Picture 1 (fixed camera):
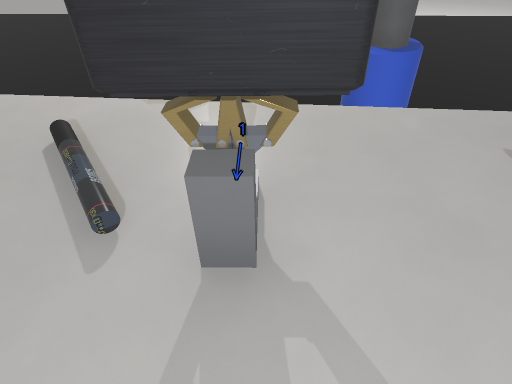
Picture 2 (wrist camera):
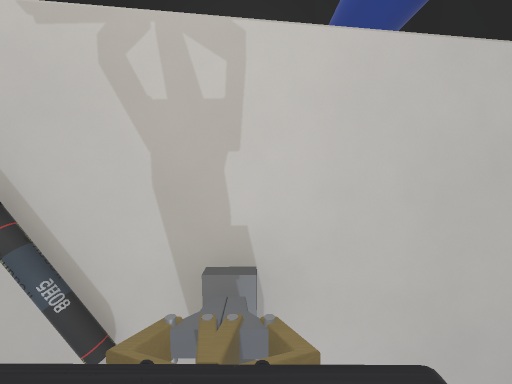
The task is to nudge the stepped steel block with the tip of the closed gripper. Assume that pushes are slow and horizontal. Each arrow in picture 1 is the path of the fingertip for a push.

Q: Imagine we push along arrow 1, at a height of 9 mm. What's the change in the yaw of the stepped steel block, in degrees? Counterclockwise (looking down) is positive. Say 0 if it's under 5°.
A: 0

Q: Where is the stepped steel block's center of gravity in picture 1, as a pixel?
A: (229, 207)
